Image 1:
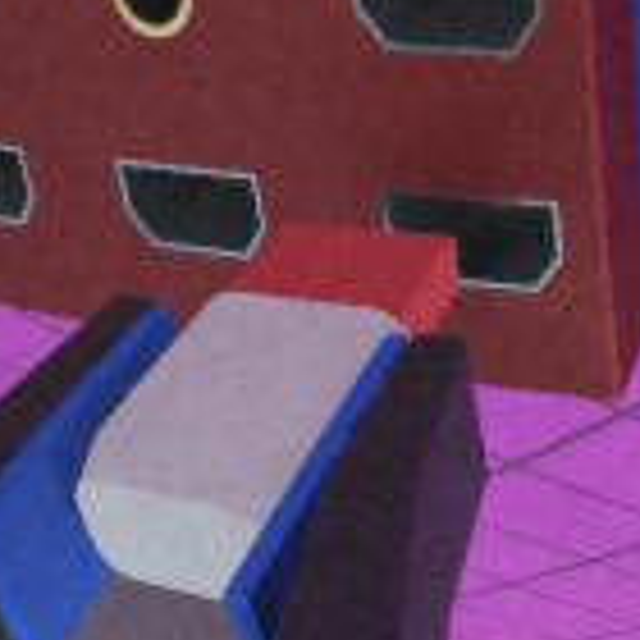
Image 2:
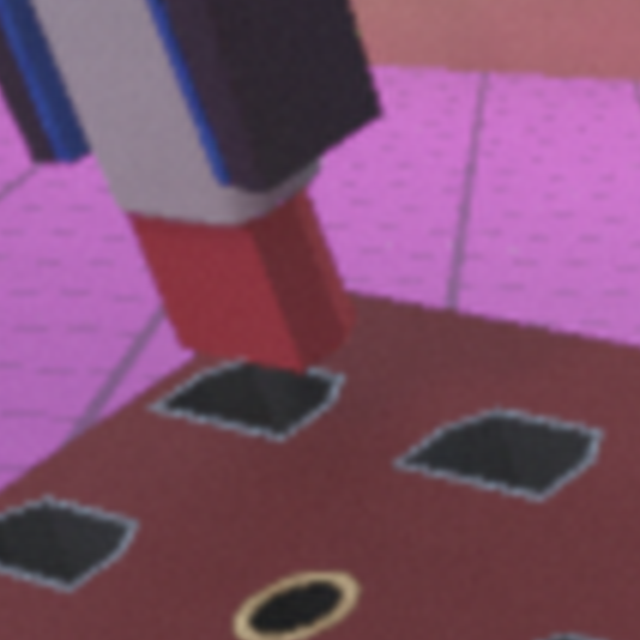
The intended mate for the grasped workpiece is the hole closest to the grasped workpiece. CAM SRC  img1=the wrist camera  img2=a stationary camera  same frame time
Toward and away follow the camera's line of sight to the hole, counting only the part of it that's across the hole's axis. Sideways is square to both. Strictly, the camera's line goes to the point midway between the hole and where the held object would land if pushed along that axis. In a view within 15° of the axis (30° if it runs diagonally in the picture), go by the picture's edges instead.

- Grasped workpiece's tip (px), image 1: (376, 267)
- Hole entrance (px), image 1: (471, 240)
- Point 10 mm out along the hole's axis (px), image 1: (438, 288)
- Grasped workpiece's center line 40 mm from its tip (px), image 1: (199, 518)
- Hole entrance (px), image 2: (256, 395)
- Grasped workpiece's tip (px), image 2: (278, 336)
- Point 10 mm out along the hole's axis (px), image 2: (222, 306)
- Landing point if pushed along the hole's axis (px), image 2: (304, 408)
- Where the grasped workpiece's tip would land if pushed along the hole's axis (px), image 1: (405, 231)
